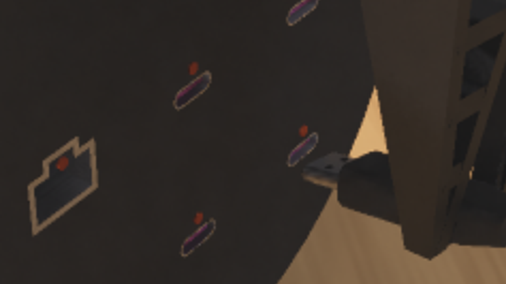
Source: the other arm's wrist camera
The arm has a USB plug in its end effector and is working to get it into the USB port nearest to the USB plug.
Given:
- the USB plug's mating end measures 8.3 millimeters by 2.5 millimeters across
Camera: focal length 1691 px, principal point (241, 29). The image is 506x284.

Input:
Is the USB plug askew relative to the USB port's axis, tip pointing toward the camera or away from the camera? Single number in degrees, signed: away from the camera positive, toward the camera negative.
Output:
7.4

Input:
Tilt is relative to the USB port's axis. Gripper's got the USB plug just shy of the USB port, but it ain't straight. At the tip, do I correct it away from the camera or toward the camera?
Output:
Toward

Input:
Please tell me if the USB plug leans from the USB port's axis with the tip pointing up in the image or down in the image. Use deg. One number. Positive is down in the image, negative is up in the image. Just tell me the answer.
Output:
4.8

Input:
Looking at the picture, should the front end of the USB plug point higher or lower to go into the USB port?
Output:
higher

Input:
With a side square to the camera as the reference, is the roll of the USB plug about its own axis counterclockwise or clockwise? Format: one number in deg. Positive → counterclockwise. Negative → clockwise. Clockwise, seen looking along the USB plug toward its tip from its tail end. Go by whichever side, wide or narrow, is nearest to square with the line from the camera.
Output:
27.4

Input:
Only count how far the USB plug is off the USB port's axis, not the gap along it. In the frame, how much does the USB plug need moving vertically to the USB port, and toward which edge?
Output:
3.1 mm, toward the top edge

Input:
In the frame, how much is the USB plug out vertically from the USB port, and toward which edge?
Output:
3.1 mm, toward the bottom edge

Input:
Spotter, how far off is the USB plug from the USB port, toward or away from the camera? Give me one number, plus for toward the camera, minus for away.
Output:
+2.7 mm

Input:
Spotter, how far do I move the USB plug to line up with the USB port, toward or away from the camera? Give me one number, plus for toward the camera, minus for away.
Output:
-2.7 mm

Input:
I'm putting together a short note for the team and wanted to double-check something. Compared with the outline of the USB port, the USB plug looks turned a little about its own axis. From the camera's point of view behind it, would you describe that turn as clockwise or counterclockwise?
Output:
Clockwise

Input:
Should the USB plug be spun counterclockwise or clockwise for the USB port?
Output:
Counterclockwise

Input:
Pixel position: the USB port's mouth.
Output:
(192, 90)

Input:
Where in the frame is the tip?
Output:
(318, 165)

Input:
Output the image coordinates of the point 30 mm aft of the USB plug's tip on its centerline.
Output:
(494, 220)

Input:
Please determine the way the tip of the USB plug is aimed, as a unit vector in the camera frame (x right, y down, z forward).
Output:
[-0.76, -0.20, 0.61]

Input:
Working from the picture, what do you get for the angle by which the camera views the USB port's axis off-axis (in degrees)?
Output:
58.4°

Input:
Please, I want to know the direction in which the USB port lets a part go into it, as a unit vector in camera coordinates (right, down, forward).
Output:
[-0.80, -0.31, 0.51]

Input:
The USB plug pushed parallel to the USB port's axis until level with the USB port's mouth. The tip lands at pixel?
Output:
(176, 105)
